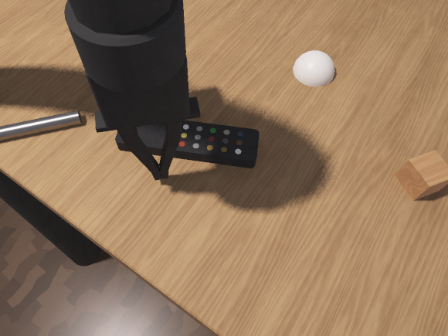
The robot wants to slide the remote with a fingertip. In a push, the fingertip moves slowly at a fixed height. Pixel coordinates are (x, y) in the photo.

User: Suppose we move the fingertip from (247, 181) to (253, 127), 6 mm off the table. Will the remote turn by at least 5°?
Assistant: Yes.
